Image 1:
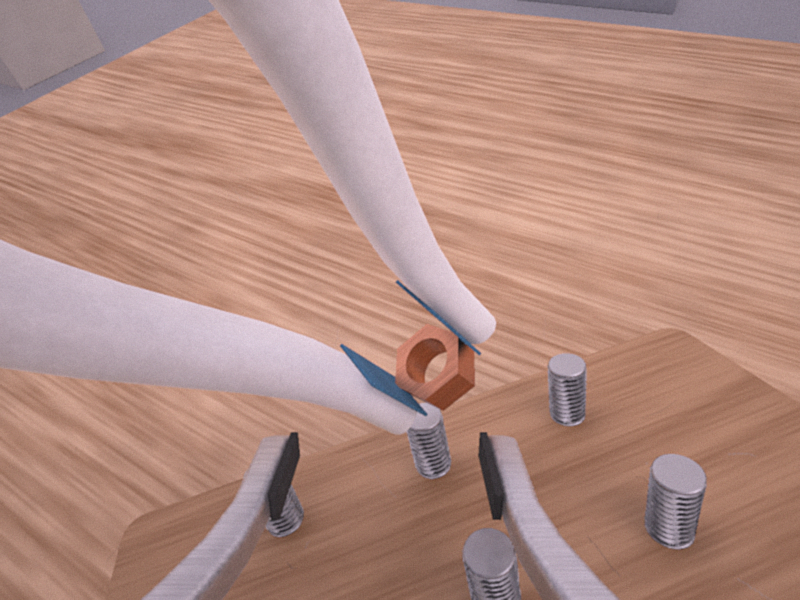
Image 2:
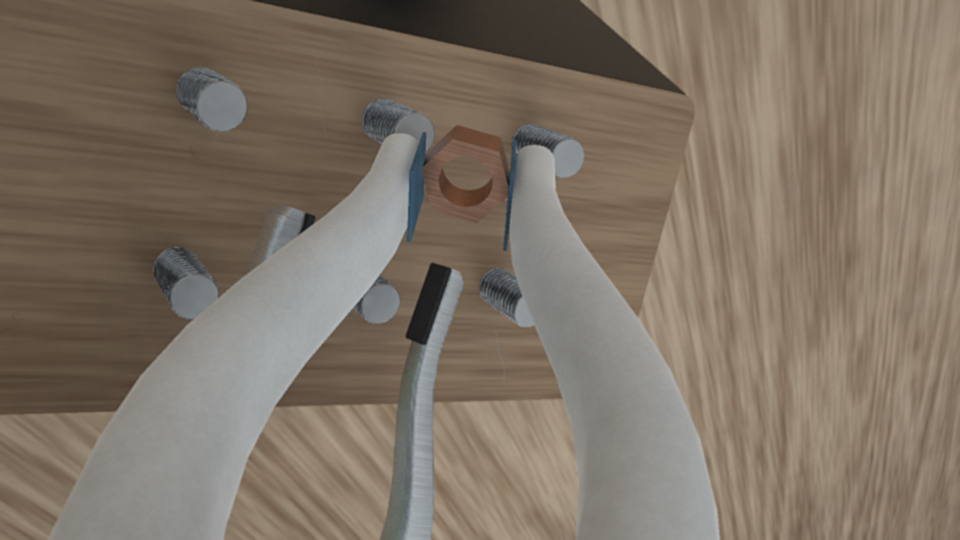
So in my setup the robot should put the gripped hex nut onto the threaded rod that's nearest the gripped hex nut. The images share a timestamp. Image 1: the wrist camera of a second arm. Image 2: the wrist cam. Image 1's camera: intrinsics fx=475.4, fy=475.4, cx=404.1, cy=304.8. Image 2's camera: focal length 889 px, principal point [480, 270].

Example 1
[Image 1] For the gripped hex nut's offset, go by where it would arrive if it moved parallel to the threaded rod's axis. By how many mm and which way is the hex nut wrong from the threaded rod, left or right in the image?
7.2 mm right

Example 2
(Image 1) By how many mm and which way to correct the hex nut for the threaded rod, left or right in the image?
7.2 mm left

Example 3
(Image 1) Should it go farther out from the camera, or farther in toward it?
Farther out from the camera, 1.3 mm.

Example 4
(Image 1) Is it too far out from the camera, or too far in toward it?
Too far in toward the camera, 1.3 mm.

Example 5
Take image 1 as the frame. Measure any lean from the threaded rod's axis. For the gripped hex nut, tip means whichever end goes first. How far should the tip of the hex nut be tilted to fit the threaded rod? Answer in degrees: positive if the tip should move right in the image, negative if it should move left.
-25°

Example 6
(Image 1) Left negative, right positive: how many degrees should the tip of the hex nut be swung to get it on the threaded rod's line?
-25°

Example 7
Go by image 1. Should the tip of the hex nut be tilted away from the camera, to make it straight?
No

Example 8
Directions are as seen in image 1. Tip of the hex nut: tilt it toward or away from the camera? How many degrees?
Toward, 22°
